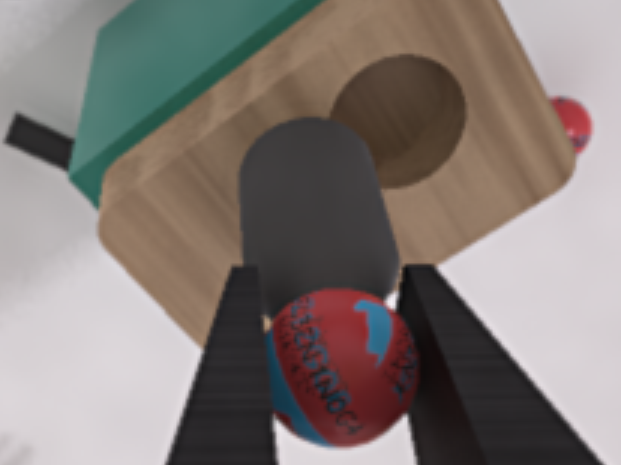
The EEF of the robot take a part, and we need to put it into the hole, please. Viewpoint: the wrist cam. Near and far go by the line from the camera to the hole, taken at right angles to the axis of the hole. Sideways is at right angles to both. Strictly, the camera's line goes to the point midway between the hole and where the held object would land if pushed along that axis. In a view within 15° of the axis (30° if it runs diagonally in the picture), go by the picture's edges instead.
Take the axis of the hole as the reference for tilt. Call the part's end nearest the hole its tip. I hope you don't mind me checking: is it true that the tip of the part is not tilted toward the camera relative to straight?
No
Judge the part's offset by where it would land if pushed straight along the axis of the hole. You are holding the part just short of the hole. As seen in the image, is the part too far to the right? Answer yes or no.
No
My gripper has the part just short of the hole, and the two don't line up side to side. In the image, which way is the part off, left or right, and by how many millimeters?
Left, 17.3 mm
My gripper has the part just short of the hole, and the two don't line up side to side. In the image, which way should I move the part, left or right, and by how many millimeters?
Right, 17.3 mm
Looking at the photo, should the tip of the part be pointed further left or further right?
It should be pointed further left.
